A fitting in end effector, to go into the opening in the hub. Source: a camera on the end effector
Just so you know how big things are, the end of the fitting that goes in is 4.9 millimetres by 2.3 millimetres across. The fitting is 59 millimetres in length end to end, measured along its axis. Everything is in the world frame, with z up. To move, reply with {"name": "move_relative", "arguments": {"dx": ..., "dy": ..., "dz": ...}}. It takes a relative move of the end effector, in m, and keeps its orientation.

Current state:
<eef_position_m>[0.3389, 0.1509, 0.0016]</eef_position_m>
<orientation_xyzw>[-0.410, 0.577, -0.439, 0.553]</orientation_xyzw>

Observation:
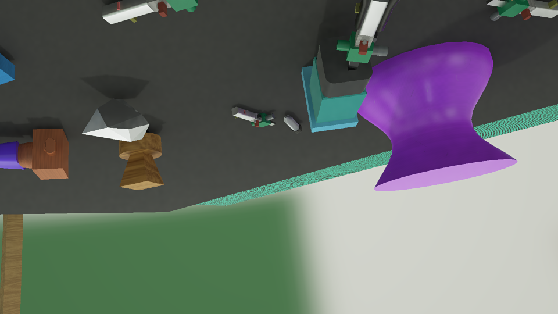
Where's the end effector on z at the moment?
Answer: 0.0016 m

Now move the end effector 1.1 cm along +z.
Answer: {"name": "move_relative", "arguments": {"dx": 0.0000, "dy": 0.0000, "dz": 0.0110}}
